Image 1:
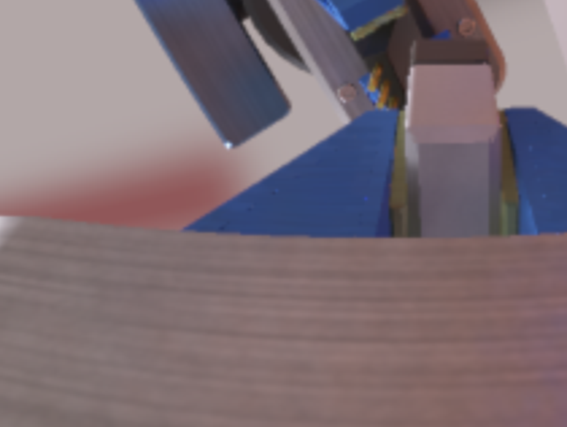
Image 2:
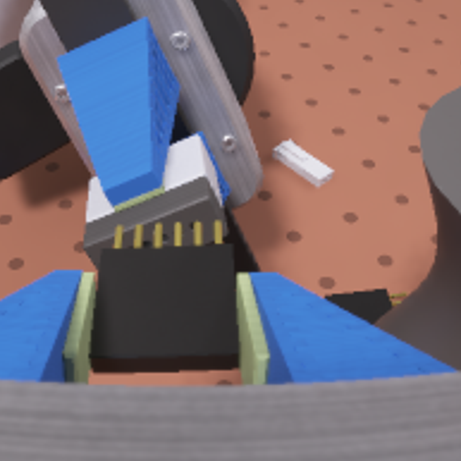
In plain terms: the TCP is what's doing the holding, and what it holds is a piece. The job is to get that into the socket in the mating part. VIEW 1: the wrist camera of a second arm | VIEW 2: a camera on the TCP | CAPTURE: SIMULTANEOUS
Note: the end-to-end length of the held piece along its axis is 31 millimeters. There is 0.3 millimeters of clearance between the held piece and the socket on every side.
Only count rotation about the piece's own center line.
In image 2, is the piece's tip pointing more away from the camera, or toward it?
Away
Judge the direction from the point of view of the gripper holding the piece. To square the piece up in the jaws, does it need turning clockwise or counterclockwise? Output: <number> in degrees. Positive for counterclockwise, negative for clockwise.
-5
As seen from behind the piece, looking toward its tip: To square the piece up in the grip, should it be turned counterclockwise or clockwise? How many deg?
5 degrees clockwise
